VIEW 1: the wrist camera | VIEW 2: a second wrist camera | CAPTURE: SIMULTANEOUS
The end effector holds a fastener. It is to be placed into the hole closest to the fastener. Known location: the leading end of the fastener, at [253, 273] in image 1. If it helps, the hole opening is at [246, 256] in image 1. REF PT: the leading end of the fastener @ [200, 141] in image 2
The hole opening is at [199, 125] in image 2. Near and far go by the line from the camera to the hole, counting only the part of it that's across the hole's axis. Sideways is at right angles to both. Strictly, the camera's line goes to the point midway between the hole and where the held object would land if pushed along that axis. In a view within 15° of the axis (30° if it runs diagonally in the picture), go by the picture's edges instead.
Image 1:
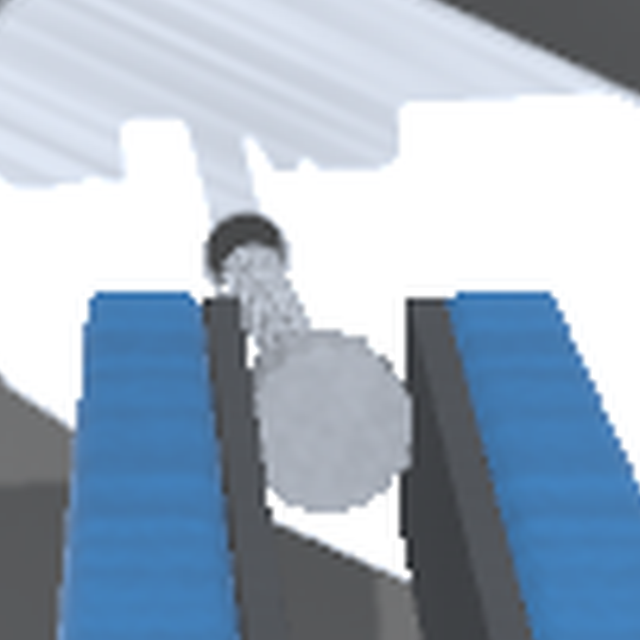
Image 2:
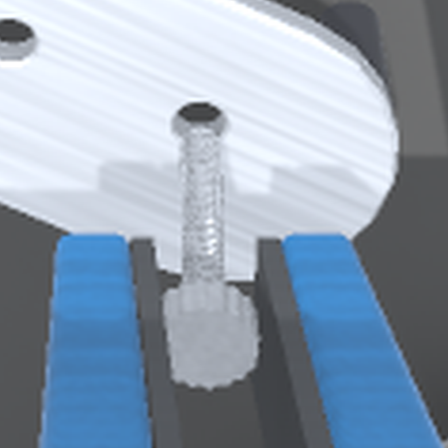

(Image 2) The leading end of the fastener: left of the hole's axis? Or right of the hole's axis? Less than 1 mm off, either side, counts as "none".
none
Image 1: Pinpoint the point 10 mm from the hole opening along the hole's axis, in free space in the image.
[279, 322]
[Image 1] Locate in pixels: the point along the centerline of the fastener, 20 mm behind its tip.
[326, 424]
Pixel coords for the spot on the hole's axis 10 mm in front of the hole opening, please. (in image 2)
[201, 216]
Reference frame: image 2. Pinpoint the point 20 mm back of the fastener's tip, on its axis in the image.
[205, 339]
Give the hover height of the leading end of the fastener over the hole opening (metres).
0.002 m
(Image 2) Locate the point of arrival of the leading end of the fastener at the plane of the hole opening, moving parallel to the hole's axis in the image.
[199, 123]
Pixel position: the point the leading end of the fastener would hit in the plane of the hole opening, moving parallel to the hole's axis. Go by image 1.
[246, 260]
